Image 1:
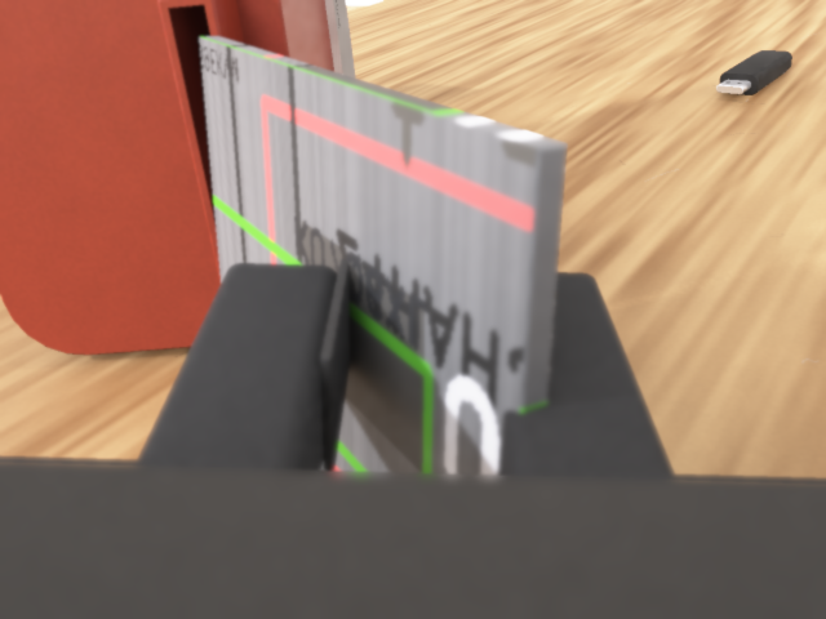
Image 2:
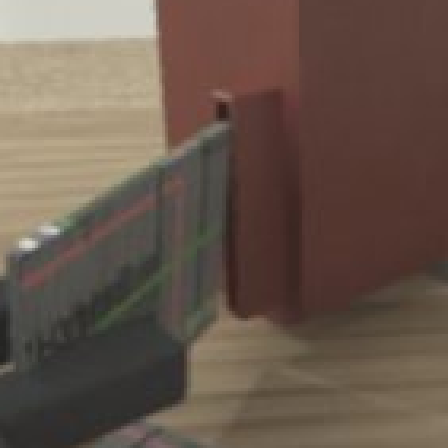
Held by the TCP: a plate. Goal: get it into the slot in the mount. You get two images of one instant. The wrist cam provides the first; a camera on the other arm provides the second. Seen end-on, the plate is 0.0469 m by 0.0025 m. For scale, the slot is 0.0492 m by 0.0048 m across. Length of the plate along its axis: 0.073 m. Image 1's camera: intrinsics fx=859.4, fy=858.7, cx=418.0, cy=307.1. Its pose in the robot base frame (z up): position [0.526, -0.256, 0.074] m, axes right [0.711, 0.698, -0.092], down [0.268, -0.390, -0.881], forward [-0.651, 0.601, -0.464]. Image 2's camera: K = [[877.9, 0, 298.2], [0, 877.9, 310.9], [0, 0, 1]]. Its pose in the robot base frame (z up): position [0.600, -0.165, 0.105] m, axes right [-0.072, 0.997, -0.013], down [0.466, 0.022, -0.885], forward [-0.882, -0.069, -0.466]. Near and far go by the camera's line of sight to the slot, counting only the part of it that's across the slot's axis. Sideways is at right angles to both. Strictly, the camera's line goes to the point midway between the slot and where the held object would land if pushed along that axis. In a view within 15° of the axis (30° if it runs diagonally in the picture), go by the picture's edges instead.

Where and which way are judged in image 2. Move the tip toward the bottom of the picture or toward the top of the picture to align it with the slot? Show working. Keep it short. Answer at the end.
Tip at [219, 226], slot at [227, 213]
Gap along the axis ≈ 2.5 mm
Pushed straight in, it lands at [228, 223]
Its miss has a component of 10.1 px toward the bottom of the picture
Scale that way ≈ 4.58 px/mm
Offset = 10.1 / 4.58 = 2.2 mm
Final answer: up
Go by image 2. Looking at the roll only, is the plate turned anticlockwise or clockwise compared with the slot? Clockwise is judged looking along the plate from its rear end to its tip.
clockwise
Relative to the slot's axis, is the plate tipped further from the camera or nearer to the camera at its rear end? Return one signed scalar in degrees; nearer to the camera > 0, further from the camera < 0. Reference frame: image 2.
28
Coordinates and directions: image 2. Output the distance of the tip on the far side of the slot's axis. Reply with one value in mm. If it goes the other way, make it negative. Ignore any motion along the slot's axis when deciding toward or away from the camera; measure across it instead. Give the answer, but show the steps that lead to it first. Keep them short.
Image 2: tip at [219, 226], slot at [227, 213]
Image 1: tip at [222, 208], slot at [223, 186]
Let g be the gap along the axis, d the offset away from image 2's camera, and s the offset downward in image 2
s ≈ 2.2 mm
In image 2 it looks 2.7 mm out along the axis: 0.85 g + 0.53 d = 2.7
In image 1 it looks 2.8 mm out along the axis: 0.4 g + 0.83 d + 0.38 s = 2.8
Solving: g = 2.4 mm, d = 1.2 mm
Final answer: 1.2
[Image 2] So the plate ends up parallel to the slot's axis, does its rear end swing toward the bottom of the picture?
no
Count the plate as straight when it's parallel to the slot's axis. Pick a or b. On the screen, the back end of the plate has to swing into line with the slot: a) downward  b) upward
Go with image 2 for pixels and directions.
b
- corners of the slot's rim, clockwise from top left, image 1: [167, 7], [204, 4], [270, 334], [239, 336]
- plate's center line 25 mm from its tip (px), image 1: [289, 262]
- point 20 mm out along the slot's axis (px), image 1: [189, 241]
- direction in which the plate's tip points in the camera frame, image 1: [-0.50, -0.35, 0.79]
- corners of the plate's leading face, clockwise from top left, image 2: [221, 121], [232, 123], [217, 319], [207, 317]
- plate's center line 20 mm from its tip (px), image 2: [177, 261]
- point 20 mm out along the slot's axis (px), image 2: [149, 236]
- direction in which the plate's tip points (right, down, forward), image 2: [0.33, -0.43, 0.84]
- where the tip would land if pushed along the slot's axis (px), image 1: [226, 202]
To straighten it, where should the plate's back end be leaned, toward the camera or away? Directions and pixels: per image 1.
It should be leaned away from the camera.
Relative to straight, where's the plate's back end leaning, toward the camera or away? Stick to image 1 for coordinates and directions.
It's leaning toward the camera.
